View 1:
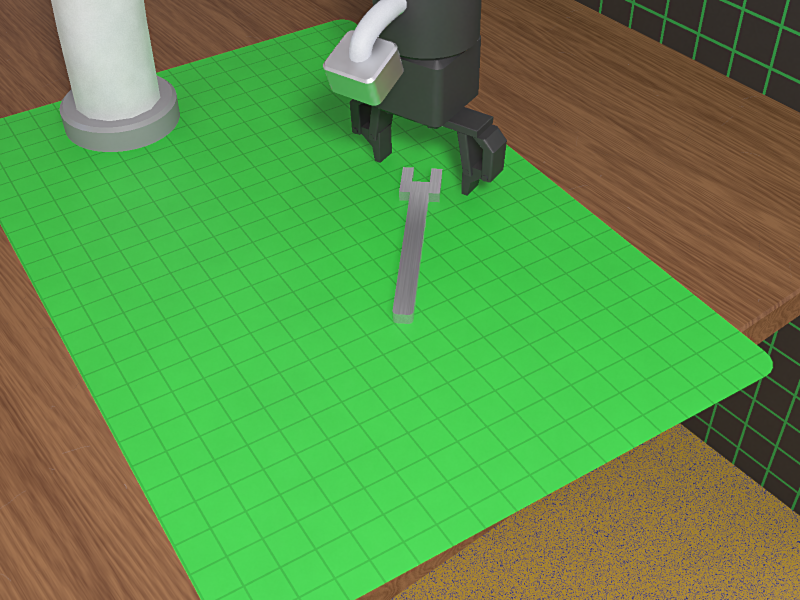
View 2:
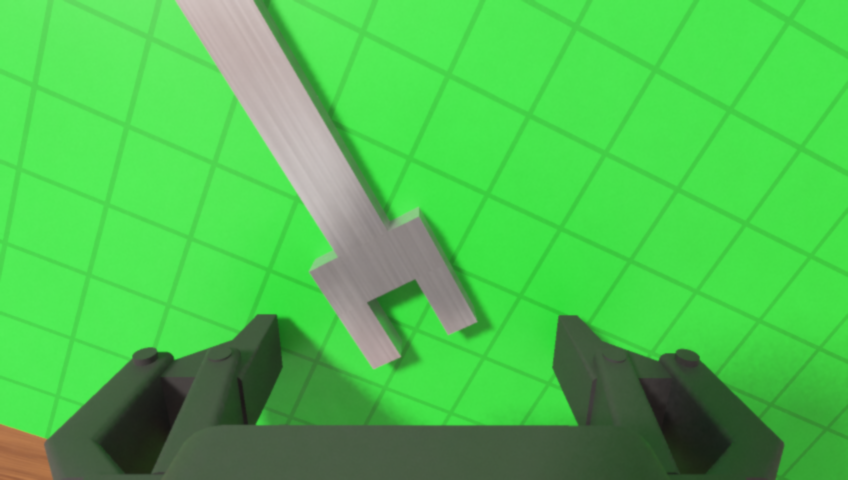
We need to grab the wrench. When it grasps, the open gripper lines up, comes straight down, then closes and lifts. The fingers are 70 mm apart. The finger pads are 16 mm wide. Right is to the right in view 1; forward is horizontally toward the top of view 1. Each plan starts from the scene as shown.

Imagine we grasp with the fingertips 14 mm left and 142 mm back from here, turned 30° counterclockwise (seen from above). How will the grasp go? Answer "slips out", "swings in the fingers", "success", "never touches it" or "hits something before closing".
success

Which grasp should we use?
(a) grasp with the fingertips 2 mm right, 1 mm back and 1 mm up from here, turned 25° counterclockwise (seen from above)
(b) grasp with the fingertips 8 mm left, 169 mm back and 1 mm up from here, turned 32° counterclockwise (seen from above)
(a)

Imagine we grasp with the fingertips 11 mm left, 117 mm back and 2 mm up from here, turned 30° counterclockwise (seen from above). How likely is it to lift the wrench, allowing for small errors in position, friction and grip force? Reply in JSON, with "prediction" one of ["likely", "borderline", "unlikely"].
{"prediction": "likely"}

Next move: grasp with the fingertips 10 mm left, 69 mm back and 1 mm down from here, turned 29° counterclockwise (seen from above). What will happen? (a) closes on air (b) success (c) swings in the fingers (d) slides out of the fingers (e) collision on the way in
b

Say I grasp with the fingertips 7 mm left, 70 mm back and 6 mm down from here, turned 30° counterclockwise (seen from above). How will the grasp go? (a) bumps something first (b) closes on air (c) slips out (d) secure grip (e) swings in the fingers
a

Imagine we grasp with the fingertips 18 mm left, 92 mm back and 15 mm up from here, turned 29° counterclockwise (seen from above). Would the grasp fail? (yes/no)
yes
